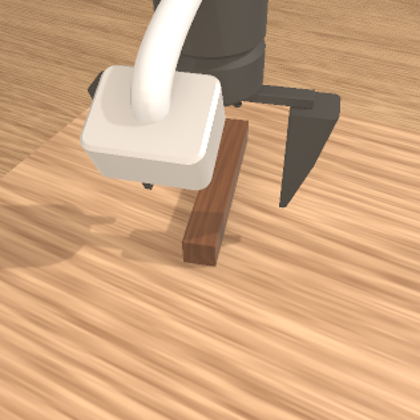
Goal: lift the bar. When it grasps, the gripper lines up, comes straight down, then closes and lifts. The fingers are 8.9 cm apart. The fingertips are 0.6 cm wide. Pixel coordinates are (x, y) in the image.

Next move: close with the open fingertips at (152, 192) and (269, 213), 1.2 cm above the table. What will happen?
It's held firmly, and lifts cleanly.
